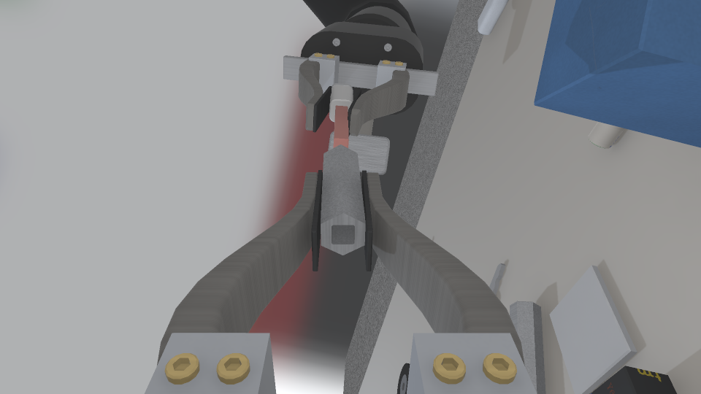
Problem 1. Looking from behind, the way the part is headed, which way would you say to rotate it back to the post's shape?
Clockwise.
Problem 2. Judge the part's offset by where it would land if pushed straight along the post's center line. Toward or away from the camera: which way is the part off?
Toward the camera
